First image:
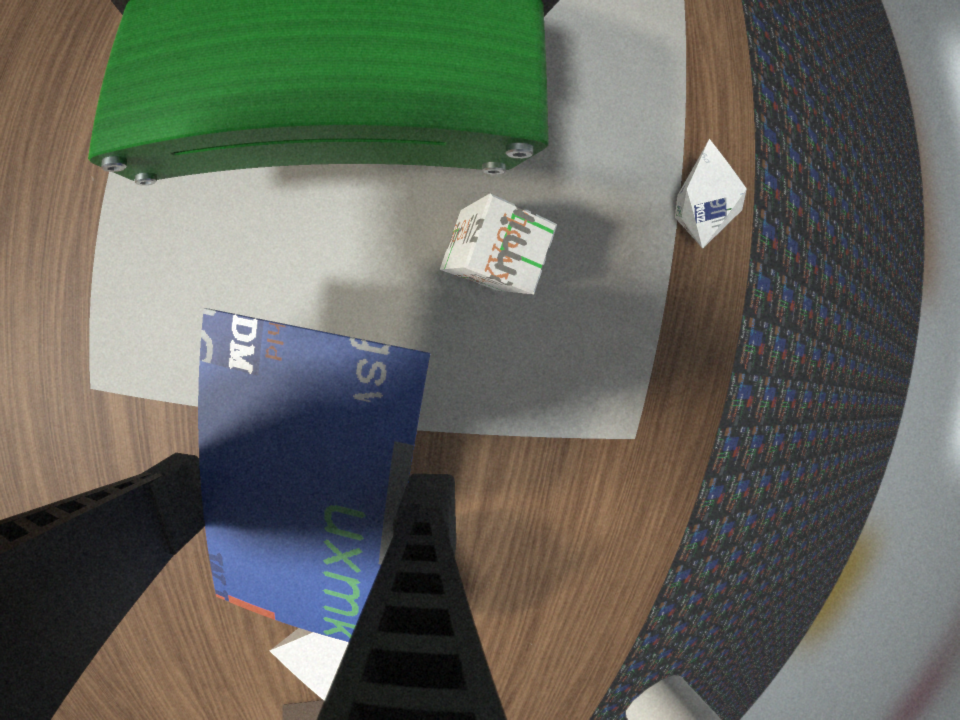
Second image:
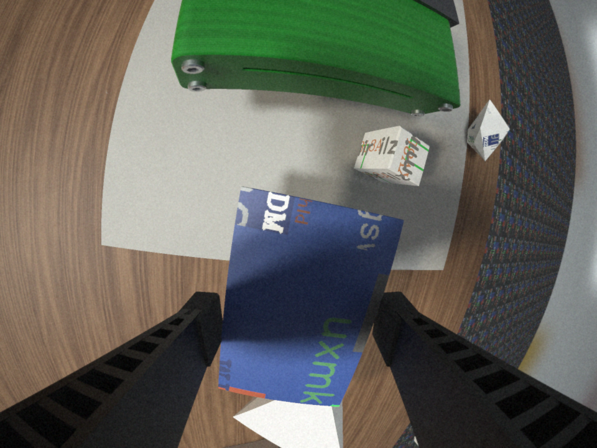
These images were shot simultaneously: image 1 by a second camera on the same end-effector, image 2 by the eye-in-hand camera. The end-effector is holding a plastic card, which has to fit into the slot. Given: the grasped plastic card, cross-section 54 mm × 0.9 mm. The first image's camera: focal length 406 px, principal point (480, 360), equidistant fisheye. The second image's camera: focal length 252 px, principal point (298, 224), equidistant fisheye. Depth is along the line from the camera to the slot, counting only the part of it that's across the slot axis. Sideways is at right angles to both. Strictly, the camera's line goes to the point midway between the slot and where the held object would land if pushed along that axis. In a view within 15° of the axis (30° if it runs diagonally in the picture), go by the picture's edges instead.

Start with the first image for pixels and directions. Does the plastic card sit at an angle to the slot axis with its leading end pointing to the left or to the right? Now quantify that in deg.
Right, 11°
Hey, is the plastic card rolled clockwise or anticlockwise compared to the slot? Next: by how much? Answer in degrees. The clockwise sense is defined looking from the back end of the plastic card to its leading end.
Anticlockwise, 18°
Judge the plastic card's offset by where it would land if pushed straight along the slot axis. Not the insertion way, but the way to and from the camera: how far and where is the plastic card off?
8 mm too far from the camera
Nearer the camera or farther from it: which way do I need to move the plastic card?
Nearer the camera.
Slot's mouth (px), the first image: (304, 141)
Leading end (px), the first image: (304, 327)
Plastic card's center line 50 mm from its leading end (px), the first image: (291, 531)
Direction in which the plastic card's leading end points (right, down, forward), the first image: [0.20, -0.97, -0.15]
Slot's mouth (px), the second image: (340, 80)
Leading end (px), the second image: (326, 202)
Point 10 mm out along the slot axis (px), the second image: (340, 112)
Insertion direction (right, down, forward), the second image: [0.01, -0.98, -0.20]
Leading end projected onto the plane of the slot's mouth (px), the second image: (327, 88)
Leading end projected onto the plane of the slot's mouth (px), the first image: (306, 153)
